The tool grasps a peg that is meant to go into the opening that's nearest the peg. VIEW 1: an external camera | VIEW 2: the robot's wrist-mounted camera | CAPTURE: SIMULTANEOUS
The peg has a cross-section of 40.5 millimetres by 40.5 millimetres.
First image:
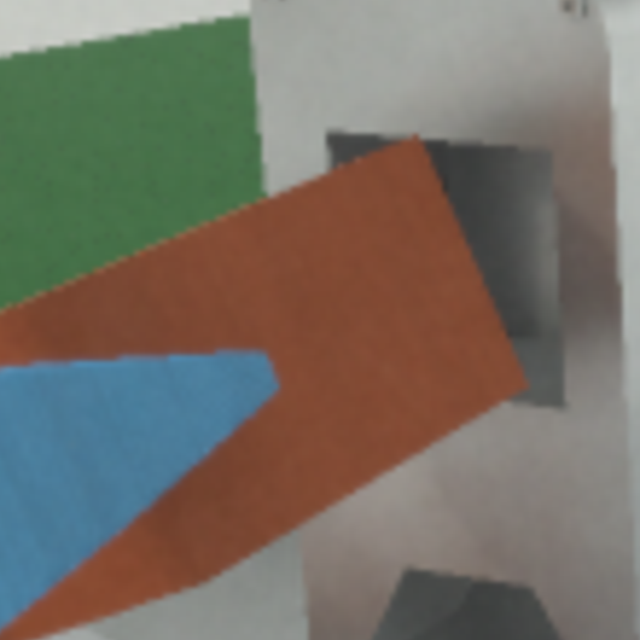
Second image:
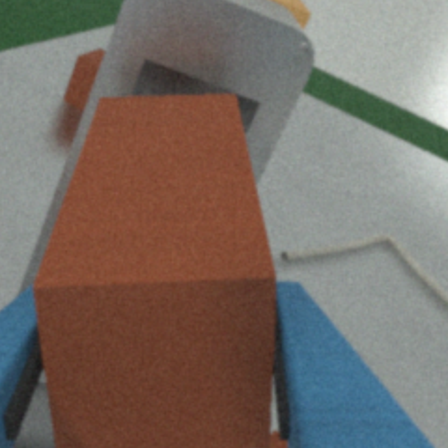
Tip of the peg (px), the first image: [370, 301]
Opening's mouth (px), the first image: [445, 270]
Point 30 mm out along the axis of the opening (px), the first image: [336, 318]
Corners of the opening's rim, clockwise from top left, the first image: [325, 130], [551, 149], [566, 409], [347, 382]
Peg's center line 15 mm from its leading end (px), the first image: [318, 328]
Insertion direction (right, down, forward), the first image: [0.43, -0.36, 0.83]
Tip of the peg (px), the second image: [170, 156]
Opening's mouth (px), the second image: [181, 134]
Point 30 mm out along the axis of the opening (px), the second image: [177, 174]
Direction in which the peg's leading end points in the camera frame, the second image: [-0.06, -0.36, 0.93]
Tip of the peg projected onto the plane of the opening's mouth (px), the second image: [173, 134]
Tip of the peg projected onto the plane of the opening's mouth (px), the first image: [432, 274]

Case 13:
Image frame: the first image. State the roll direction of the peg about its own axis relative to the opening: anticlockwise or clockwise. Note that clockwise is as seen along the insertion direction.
Anticlockwise

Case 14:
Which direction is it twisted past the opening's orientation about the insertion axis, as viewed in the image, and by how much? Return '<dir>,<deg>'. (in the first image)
counterclockwise,23

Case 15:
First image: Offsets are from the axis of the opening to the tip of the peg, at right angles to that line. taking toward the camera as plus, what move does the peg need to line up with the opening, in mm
+2.7 mm

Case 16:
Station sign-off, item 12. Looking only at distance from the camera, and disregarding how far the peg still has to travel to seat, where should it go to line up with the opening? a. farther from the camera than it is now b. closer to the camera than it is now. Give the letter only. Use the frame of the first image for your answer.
b

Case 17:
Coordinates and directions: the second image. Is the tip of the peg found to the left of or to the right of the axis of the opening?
Left

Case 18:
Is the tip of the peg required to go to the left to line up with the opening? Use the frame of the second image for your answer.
No
